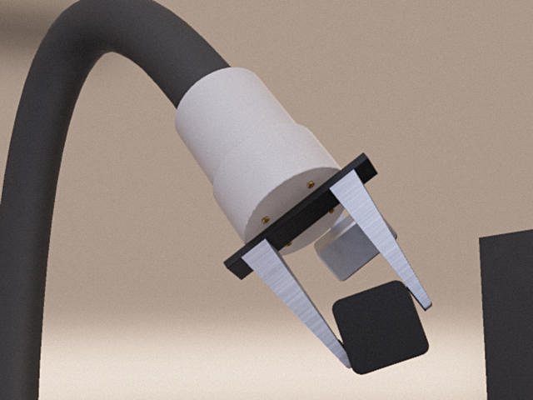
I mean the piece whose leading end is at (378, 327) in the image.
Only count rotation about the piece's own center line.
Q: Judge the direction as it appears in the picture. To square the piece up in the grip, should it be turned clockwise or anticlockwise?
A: Anticlockwise
